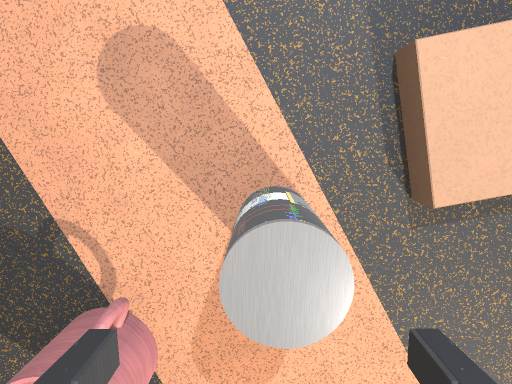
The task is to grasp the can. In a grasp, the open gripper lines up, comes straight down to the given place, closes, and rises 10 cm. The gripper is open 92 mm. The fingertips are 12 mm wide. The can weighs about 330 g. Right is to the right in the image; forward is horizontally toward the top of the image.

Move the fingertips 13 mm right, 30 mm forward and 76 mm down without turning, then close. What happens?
It slips out as the fingers close.

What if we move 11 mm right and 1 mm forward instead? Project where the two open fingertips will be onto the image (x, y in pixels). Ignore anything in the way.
[154, 345] and [444, 344]

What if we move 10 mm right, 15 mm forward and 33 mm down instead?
[175, 262] and [397, 261]

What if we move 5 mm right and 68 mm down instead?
[184, 264] and [356, 264]

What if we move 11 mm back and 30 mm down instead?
[152, 324] and [371, 324]

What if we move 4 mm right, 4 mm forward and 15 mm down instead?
[145, 312] and [399, 311]

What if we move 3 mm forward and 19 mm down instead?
[140, 306] and [384, 305]

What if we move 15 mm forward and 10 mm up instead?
[100, 319] and [427, 318]
